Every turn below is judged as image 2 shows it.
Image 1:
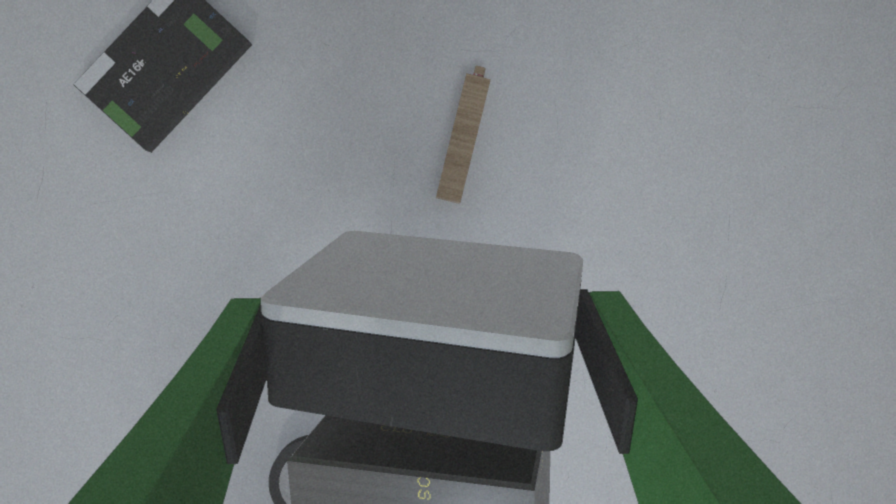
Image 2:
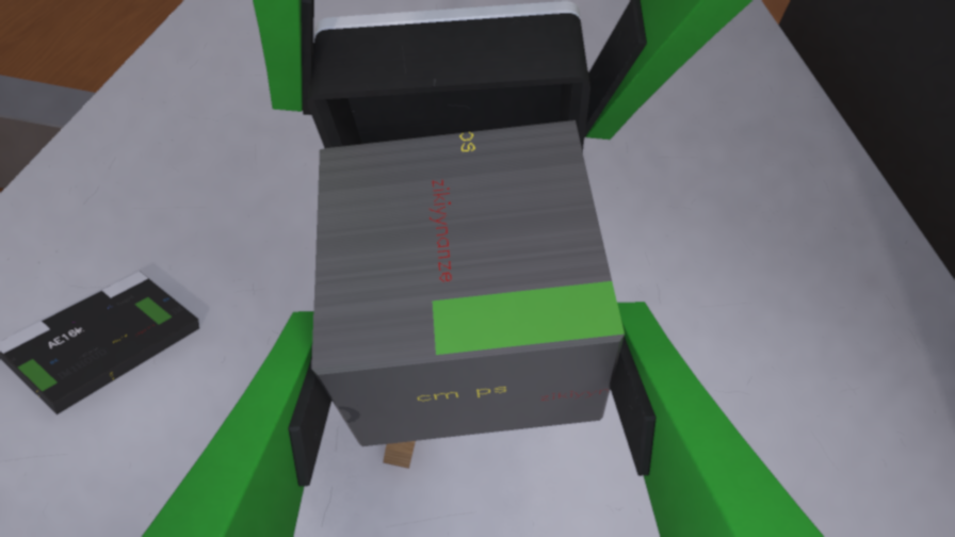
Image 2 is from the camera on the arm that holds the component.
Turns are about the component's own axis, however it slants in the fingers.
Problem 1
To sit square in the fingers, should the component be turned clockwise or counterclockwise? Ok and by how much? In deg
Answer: 3 degrees clockwise
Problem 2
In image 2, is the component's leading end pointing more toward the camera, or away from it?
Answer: away
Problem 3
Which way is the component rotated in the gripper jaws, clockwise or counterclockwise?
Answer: counterclockwise
